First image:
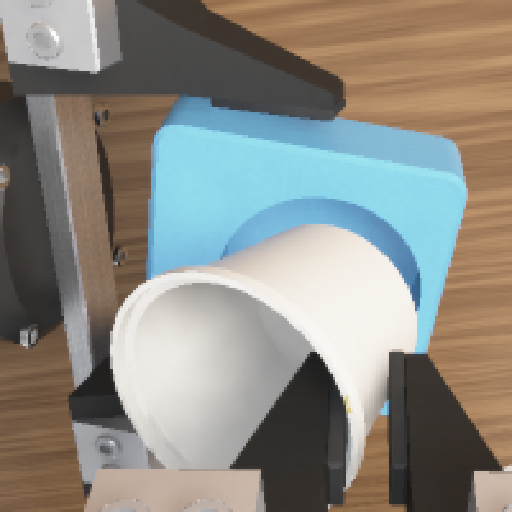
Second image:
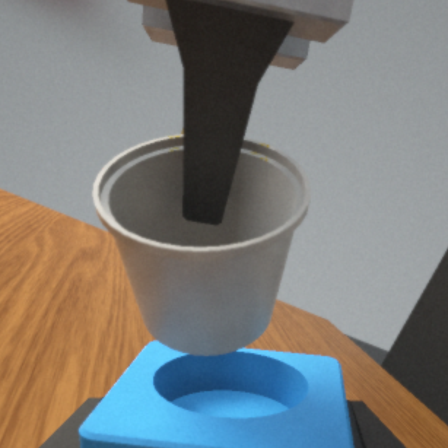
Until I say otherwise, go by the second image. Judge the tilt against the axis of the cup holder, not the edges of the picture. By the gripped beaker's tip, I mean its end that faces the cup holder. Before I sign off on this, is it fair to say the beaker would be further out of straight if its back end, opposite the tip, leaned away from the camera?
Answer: No
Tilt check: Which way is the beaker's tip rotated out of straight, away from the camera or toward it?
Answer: The tip is rotated 26° away from the camera.
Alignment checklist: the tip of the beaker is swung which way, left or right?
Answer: right
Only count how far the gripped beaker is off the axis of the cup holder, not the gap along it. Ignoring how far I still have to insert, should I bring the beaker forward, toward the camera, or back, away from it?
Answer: I should bring it forward.
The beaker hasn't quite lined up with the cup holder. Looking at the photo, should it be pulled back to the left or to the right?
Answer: It should be pulled back to the right.
